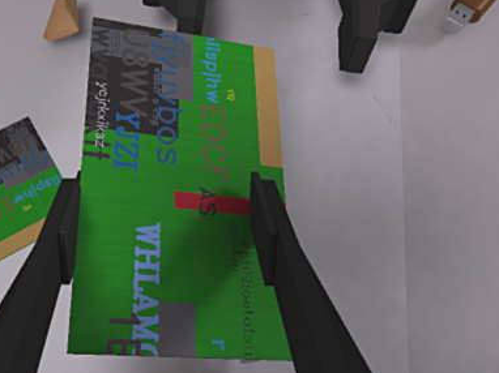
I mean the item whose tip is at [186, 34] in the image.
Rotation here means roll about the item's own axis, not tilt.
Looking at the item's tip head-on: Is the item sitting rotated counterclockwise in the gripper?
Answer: yes
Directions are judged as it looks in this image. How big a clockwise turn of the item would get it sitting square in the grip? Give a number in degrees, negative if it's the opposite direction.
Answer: -17
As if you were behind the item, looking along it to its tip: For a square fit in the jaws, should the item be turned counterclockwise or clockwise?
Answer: counterclockwise
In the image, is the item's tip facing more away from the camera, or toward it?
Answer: away
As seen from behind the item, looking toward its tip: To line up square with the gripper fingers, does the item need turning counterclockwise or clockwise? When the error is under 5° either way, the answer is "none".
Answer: counterclockwise
